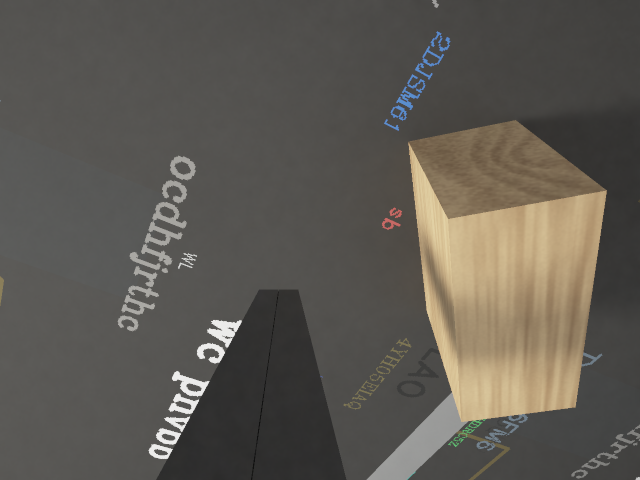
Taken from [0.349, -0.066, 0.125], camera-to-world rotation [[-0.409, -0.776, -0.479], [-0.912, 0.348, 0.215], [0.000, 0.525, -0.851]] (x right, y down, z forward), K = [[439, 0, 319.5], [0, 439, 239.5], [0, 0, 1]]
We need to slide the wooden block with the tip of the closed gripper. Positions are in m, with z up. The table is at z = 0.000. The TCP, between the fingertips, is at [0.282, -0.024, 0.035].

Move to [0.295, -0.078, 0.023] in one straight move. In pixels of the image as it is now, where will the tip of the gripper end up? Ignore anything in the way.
[452, 175]

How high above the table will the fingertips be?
0.023 m

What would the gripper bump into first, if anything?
The wooden block

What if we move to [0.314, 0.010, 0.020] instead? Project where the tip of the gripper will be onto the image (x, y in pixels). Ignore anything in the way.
[121, 233]
